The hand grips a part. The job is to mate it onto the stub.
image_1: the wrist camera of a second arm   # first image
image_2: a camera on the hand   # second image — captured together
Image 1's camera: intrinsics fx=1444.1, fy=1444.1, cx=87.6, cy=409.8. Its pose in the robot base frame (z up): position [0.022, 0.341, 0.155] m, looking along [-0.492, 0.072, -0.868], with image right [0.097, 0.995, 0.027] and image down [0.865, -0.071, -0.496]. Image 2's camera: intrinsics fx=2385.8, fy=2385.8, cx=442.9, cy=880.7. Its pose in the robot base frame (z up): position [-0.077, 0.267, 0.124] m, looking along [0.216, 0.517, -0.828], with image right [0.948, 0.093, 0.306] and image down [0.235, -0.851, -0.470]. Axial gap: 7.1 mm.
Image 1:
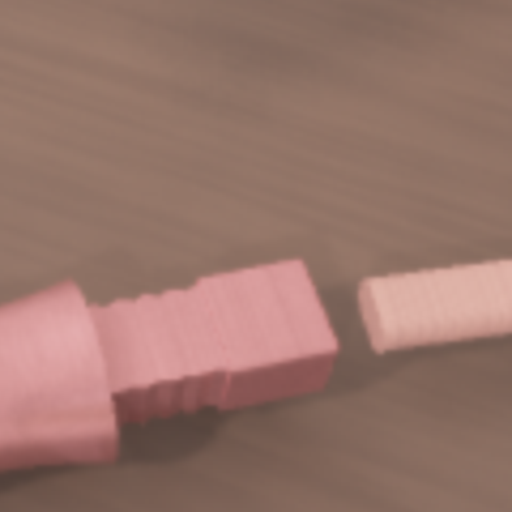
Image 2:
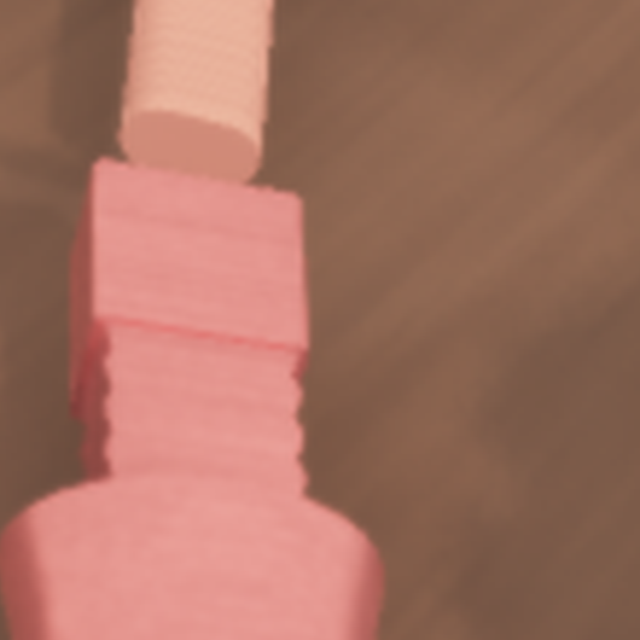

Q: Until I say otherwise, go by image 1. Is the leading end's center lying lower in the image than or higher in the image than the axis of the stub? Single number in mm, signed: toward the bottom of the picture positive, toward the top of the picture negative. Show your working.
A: Leading end at (313, 323), stub at (370, 315)
Gap along the axis ≈ 7.1 mm
Pushed straight on, it lands at (371, 316)
Its miss has a component of 0.6 px toward the bottom of the picture
Scale that way ≈ 8.33 px/mm
Offset = 0.6 / 8.33 = 0.1 mm
Answer: 0.1
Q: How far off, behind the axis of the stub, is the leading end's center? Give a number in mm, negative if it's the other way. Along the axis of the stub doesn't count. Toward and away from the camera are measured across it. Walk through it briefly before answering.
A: Image 1: leading end at (313, 323), stub at (370, 315)
Image 2: leading end at (184, 228), stub at (190, 149)
Let g be the gap along the axis, d the offset away from image 1's camera, and s the offset downward in image 1
s ≈ 0.1 mm
In image 1 it looks 6.8 mm out along the axis: 0.95 g + 0.31 d = 6.8
In image 2 it looks 0.1 mm across the axis (right is positive): -0.64 d + 0.77 s = 0.1
Solving: g = 7.2 mm, d = 0.0 mm
Answer: 0.0
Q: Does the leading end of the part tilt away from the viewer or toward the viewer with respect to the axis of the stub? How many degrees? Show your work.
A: If it were straight, the part would be seen about 74° from end-on
It's seen about 71° from end-on
Its back end leans 74 - 71 = 3° toward the viewer, so its leading end points away from the viewer
Answer: 3 degrees away
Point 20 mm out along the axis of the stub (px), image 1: (208, 337)
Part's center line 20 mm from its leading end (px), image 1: (153, 357)
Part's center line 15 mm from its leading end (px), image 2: (188, 407)
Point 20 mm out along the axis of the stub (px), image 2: (167, 379)
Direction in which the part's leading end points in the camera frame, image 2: [-0.07, -0.87, 0.49]
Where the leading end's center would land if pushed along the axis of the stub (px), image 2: (191, 149)
